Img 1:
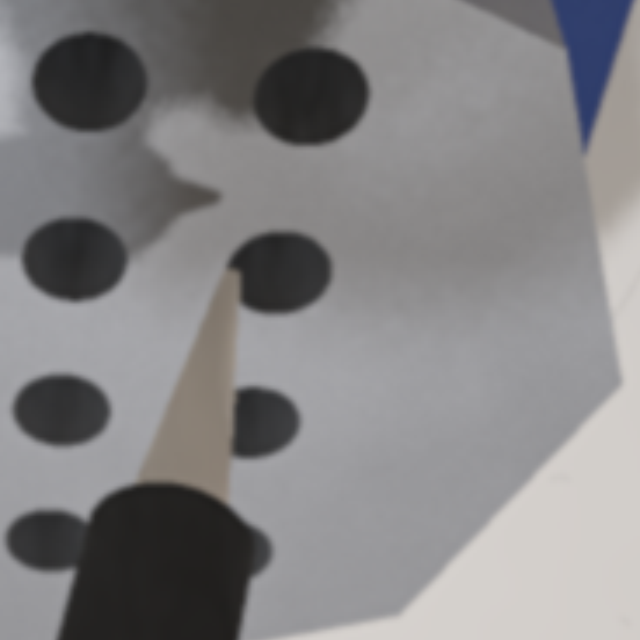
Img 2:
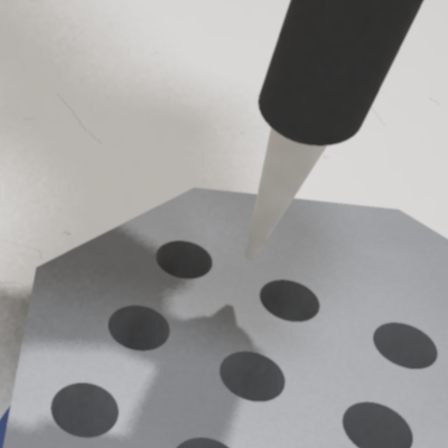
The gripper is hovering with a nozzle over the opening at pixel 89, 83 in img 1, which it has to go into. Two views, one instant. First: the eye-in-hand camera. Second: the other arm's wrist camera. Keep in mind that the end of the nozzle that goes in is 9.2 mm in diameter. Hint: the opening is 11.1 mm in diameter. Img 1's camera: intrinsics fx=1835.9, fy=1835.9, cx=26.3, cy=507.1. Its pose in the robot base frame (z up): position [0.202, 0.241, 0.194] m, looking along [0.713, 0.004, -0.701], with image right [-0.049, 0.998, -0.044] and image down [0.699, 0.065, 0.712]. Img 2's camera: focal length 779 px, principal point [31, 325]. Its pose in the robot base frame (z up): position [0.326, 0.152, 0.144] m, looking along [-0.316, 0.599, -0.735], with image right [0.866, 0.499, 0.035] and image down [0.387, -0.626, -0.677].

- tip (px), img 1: [230, 276]
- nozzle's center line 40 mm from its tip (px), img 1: [158, 595]
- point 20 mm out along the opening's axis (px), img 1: [84, 208]
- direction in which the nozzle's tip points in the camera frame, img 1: [0.22, -0.74, 0.64]
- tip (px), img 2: [250, 256]
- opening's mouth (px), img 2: [138, 327]
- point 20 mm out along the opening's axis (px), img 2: [155, 243]
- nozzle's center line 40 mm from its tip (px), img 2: [325, 72]
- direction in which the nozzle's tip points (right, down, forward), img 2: [-0.01, 0.53, 0.85]
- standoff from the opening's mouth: 12.0 mm
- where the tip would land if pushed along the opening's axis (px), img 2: [234, 304]
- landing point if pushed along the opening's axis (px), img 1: [226, 202]
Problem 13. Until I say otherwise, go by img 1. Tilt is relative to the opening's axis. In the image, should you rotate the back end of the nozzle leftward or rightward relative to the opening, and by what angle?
Rightward, 10°
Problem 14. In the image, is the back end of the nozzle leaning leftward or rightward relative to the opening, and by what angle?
Leftward, 10°
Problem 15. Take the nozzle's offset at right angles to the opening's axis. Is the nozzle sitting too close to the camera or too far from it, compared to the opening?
Too far
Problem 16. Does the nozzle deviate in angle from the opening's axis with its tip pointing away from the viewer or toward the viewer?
toward
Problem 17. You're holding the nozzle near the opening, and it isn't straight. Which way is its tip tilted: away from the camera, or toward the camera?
toward
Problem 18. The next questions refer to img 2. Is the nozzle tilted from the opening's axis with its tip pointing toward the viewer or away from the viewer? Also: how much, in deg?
away, 11 deg
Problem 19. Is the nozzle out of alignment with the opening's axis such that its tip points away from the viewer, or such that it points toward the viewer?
away
